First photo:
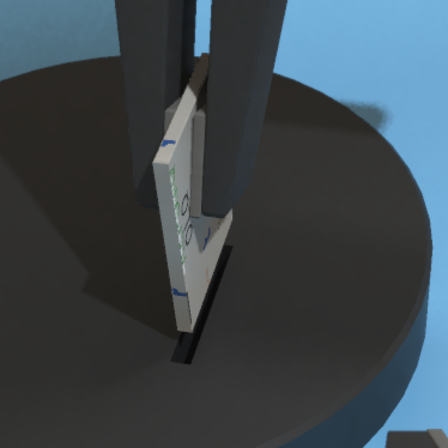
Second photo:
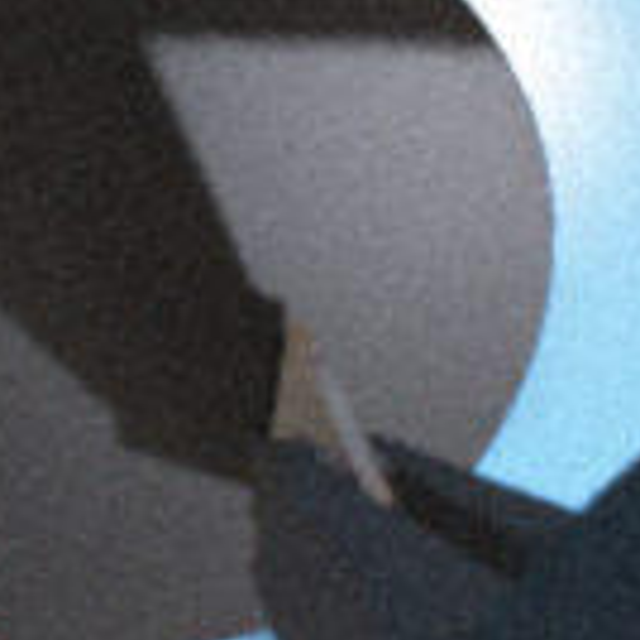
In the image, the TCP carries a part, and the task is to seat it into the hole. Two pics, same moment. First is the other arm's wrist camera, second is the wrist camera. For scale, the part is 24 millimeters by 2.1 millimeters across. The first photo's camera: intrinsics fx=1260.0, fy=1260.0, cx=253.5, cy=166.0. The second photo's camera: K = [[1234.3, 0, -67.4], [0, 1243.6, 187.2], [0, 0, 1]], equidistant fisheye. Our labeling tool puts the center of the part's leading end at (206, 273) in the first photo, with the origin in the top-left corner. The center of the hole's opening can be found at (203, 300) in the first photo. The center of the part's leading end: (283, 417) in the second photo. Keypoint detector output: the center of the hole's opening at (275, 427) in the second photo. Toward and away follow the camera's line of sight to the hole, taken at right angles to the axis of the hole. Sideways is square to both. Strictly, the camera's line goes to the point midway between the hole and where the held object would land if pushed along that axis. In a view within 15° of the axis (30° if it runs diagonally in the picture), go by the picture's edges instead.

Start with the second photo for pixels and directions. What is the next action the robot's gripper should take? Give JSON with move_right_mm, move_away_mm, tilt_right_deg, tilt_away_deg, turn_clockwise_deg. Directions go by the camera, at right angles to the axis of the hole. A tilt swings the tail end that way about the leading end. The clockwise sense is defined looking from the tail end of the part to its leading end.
{"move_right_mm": -1.3, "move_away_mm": 2.8, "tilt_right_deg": 2, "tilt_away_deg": 0, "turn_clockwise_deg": 0}
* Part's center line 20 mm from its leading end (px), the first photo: (194, 172)
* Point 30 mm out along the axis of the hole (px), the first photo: (190, 144)
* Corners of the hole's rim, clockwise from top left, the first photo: (214, 243), (233, 245), (190, 365), (170, 361)
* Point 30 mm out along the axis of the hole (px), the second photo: (348, 597)
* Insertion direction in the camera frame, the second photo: [0.00, -0.37, 0.93]
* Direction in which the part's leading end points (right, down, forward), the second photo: [0.03, -0.39, 0.92]
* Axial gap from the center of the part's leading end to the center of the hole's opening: 3 mm
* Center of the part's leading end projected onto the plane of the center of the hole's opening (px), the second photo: (277, 403)
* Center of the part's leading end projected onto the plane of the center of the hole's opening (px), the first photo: (207, 286)
